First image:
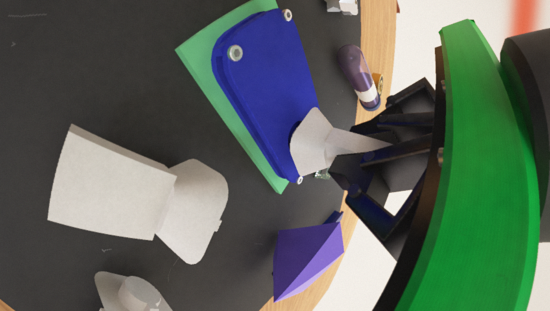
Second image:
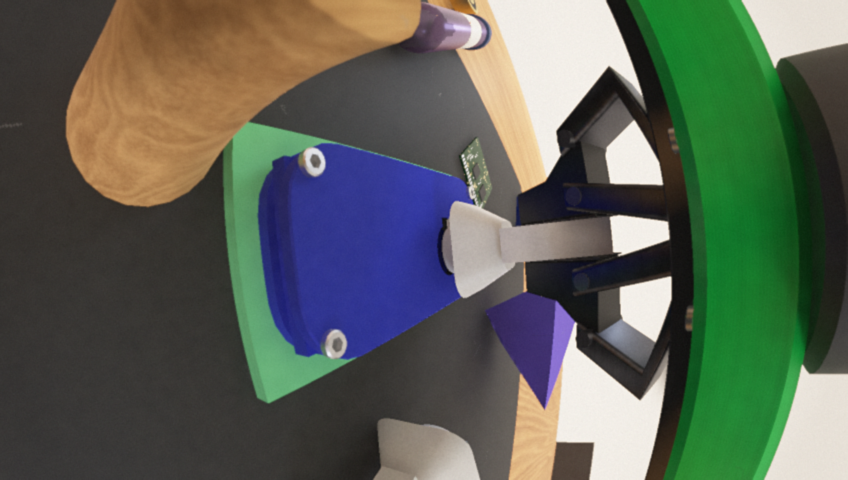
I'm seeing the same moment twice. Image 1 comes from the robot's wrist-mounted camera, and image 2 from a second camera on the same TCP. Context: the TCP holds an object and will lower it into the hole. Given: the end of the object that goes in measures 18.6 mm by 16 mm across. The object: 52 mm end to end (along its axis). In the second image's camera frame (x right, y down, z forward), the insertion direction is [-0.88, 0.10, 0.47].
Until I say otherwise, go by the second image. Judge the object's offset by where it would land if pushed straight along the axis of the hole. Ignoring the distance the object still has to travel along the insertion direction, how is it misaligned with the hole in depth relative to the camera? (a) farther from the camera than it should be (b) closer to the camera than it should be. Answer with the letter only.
a
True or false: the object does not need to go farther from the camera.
True
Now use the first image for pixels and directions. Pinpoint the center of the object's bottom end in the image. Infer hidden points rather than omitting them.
(298, 139)
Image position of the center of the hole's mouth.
(297, 136)
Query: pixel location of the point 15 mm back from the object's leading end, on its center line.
(322, 146)
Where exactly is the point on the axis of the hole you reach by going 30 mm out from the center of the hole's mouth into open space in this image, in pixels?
(349, 151)
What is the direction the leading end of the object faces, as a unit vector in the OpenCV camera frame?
[-0.78, -0.29, 0.56]
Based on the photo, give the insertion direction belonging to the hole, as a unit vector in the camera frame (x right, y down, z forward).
[-0.78, -0.29, 0.56]
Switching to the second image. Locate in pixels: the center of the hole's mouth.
(448, 250)
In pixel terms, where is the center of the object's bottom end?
(451, 250)
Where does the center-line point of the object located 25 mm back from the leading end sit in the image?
(524, 243)
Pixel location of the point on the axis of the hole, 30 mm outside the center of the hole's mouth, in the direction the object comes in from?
(538, 241)
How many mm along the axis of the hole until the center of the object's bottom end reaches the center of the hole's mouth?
0.2 mm
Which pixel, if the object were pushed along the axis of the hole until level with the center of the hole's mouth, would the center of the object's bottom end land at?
(451, 250)
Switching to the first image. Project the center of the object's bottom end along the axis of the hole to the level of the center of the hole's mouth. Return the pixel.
(298, 139)
